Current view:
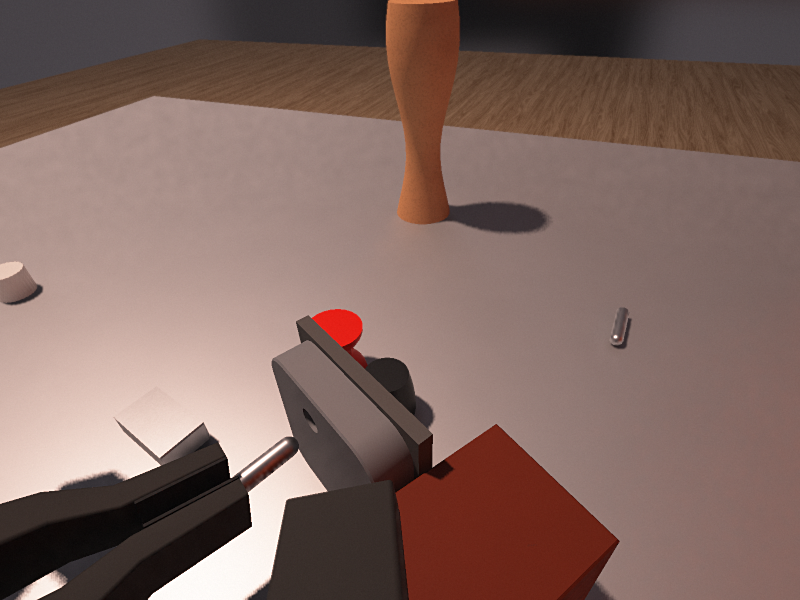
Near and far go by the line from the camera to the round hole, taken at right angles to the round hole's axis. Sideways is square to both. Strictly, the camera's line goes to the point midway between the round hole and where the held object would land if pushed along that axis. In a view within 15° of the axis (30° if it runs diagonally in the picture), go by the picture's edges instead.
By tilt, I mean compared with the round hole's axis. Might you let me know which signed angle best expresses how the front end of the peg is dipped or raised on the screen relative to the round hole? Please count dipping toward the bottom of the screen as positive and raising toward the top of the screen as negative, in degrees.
-6°

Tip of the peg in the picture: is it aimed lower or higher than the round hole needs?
higher

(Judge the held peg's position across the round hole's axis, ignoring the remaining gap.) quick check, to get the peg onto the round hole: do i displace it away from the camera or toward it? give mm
toward the camera, 4 mm

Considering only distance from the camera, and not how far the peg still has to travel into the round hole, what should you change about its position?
Move it closer to the camera

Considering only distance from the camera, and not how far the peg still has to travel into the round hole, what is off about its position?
It is too far from the camera

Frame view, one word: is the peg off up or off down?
down

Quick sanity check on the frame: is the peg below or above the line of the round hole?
Below

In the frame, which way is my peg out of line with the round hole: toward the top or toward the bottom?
bottom
